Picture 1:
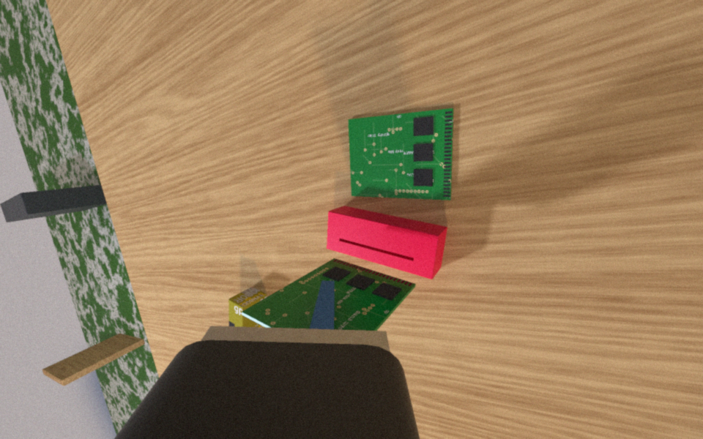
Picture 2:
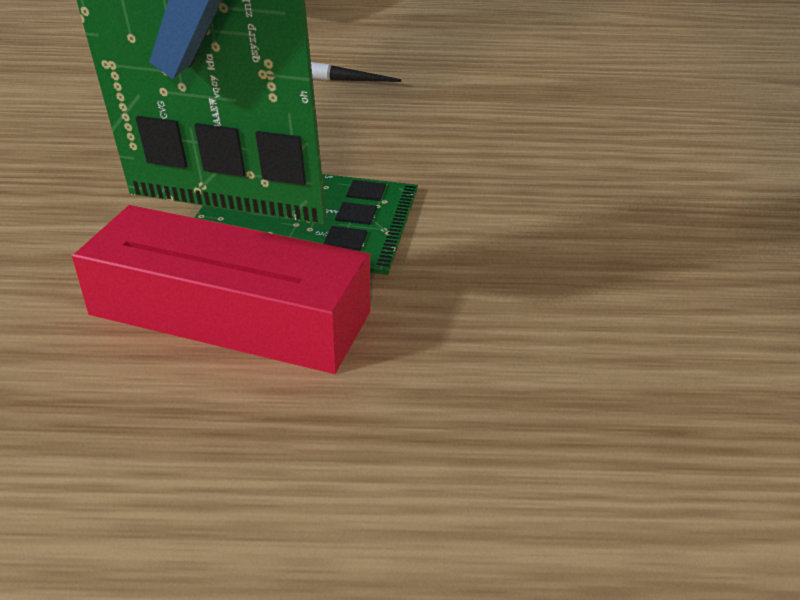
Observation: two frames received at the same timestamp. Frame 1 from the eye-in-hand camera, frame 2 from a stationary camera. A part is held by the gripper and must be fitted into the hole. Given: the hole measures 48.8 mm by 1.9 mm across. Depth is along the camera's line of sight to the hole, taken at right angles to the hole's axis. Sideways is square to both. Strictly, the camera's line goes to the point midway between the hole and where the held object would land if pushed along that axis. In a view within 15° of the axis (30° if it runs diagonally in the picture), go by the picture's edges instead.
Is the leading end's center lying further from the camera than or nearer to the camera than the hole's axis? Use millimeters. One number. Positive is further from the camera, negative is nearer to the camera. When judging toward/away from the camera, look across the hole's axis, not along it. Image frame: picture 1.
-3.1
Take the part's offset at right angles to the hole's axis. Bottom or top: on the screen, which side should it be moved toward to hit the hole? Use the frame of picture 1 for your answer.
top
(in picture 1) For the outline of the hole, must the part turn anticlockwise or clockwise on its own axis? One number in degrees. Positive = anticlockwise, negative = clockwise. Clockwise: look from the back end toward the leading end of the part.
-1
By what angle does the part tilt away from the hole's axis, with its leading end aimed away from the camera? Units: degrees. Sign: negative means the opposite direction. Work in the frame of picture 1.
-3
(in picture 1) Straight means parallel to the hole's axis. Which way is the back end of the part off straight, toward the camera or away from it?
Away from the camera, by 3°.
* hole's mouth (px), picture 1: (374, 248)
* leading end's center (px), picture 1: (371, 271)
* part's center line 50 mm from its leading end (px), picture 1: (310, 318)
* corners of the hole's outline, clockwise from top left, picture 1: (339, 238), (413, 257), (413, 261), (339, 241)
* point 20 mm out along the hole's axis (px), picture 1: (357, 259)
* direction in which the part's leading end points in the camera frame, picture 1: [0.54, -0.22, 0.81]
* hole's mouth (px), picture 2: (210, 261)
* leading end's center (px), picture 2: (225, 207)
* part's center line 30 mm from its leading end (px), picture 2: (201, 81)
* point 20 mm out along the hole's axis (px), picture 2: (199, 191)
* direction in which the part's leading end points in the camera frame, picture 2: [0.03, 0.78, 0.63]
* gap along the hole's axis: 19.8 mm
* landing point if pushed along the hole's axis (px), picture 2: (234, 277)
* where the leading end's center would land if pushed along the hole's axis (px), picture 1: (387, 258)
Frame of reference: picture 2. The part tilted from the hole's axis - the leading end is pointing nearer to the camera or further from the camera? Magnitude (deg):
0°
